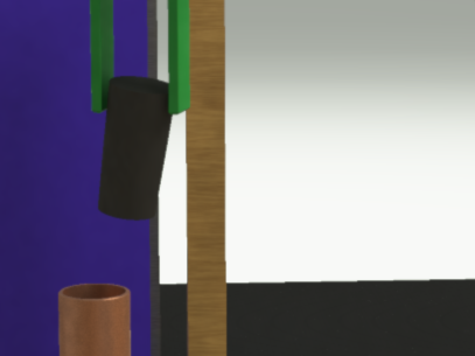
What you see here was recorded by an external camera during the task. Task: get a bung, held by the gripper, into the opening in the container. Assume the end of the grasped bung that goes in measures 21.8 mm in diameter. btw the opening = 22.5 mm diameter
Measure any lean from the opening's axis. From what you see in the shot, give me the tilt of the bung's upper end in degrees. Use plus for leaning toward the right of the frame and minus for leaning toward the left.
8°
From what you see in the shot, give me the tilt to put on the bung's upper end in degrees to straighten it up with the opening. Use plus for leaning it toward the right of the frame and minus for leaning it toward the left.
-8°
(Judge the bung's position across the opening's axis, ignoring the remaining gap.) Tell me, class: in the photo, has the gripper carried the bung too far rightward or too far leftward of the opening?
It has carried it too far rightward.
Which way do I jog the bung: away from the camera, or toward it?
away
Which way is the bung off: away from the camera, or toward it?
toward
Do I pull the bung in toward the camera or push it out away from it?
Push it out away from the camera, 11.7 mm.
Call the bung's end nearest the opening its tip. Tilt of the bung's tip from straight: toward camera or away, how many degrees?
Away, 7°
